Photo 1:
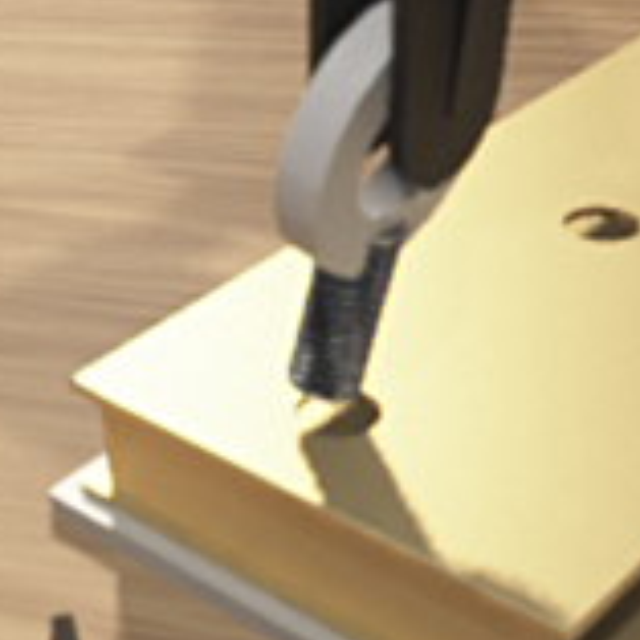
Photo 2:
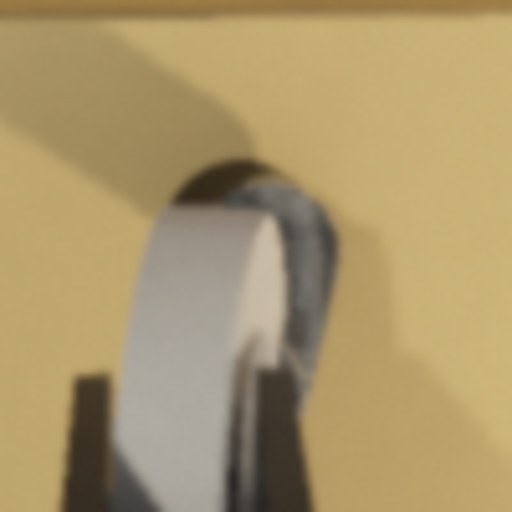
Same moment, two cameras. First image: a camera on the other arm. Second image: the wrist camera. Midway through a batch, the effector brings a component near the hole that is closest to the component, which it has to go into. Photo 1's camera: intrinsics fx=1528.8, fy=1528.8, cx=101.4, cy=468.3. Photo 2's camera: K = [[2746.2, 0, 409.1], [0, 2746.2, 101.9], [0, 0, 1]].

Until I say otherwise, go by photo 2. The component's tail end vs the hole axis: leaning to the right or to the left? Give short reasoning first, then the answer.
Tip at [272, 243]
30 mm back along its center line: [213, 443]
If it were straight, that would be at [304, 410]
The difference has a component of 95.3 px to the left
At about 16.88 px/mm, that's 95.3 / 16.88 = 5.6 mm
Its tail end leans asin(5.6 / 30) = 11° that way, so its tip points to the right
=> Left
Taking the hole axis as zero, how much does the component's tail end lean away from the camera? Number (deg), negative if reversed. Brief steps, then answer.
Tip at [272, 243]
30 mm back along its center line: [213, 443]
If it were straight, that would be at [304, 410]
The difference has a component of 20.3 px further from the camera
At about 15.55 px/mm, that's 20.3 / 15.55 = 1.3 mm
Its tail end leans asin(1.3 / 30) = 2° that way, so its tip points nearer to the camera
=> 2
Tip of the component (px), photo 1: [323, 381]
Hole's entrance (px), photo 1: [338, 411]
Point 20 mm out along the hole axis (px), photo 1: [342, 269]
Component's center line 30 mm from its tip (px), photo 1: [379, 166]
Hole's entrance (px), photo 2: [240, 233]
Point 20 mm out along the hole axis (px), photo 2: [256, 334]
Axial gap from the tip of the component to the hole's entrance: 3.8 mm
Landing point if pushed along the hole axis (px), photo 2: [269, 226]
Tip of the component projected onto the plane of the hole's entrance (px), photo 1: [322, 407]
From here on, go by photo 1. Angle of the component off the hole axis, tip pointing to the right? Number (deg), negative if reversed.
-11
